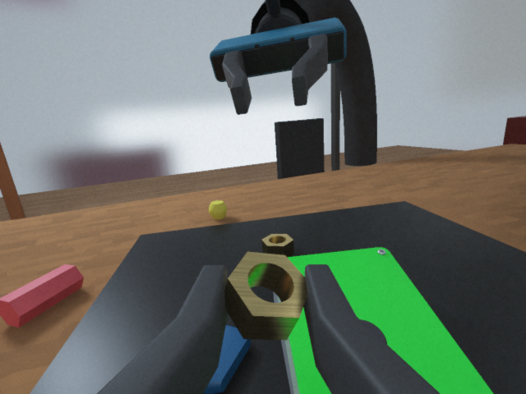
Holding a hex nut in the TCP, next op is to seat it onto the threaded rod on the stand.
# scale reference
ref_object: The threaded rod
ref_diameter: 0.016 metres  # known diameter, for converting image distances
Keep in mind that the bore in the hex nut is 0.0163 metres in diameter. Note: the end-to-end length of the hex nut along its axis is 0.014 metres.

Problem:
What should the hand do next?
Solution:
Swing the hex nut's back end 17 degrees left, pivoting on its leading end. Shift the hex nut 37 mm right and 1 mm toward the camera. Then guide it straight on.
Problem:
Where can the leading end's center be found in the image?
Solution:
(261, 305)
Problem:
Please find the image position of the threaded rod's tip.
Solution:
(364, 338)
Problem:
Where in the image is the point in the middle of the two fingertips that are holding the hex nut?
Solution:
(266, 288)
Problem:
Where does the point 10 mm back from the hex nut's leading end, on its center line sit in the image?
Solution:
(268, 288)
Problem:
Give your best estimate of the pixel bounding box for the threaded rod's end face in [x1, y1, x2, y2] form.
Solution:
[342, 319, 386, 359]
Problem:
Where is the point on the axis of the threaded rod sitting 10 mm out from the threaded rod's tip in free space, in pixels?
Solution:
(368, 320)
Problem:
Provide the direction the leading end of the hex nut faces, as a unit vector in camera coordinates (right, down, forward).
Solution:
[-0.24, 0.80, 0.54]
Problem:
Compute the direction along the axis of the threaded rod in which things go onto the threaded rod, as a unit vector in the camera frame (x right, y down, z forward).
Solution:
[0.05, 0.86, 0.51]
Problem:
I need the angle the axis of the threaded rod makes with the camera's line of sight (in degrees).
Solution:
35 degrees
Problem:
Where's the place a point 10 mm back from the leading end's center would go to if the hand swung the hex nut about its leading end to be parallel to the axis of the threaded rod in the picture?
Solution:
(259, 286)
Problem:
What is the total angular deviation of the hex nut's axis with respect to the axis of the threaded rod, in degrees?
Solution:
17 degrees
